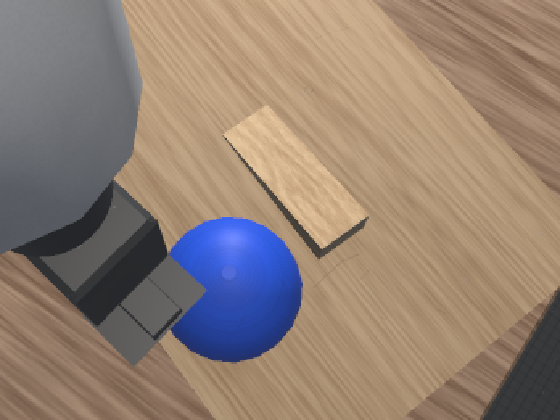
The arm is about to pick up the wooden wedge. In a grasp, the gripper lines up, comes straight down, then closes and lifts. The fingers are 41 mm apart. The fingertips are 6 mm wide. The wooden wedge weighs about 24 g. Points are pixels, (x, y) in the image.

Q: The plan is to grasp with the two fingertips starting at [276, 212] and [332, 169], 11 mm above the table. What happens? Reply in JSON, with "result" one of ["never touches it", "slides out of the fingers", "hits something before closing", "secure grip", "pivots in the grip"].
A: {"result": "secure grip"}
